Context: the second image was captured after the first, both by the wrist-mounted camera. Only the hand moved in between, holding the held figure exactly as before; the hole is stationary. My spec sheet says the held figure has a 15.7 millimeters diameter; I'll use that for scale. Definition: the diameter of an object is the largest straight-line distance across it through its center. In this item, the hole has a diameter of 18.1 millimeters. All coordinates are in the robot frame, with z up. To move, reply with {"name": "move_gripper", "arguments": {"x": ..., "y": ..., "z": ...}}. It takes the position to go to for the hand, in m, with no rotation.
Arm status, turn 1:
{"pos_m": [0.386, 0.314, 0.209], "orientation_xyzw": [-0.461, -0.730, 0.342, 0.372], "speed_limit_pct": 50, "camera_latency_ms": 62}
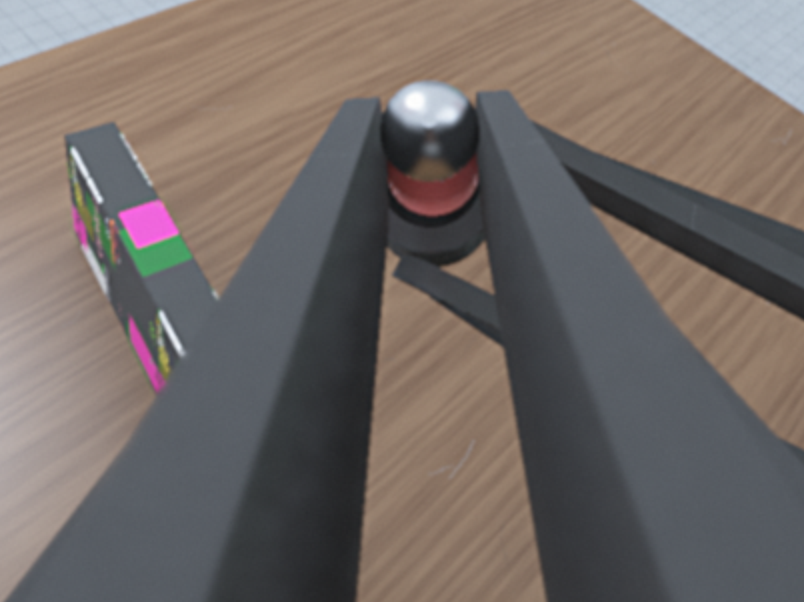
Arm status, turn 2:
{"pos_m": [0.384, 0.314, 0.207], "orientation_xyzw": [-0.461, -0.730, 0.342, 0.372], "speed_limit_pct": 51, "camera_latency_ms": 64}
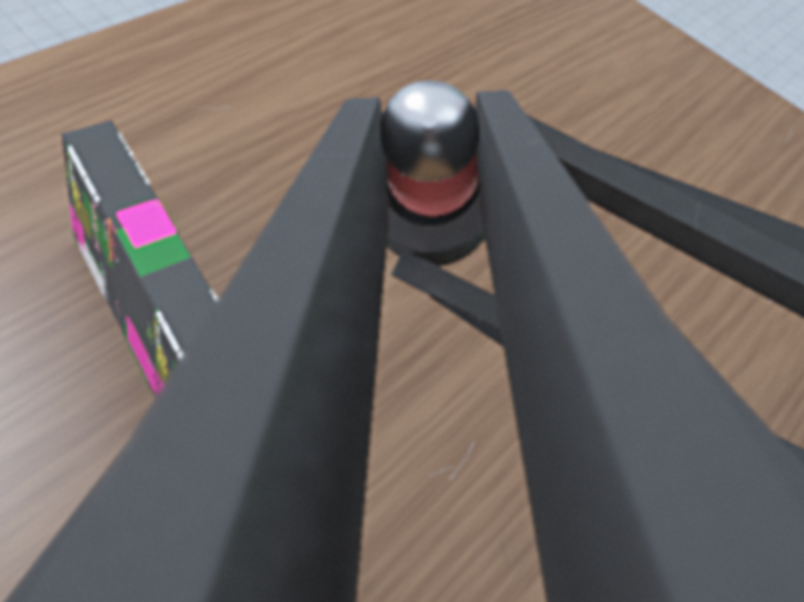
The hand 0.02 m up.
{"name": "move_gripper", "arguments": {"x": 0.384, "y": 0.314, "z": 0.227}}

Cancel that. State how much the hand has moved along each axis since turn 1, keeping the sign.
[-0.002, 0.000, -0.002]
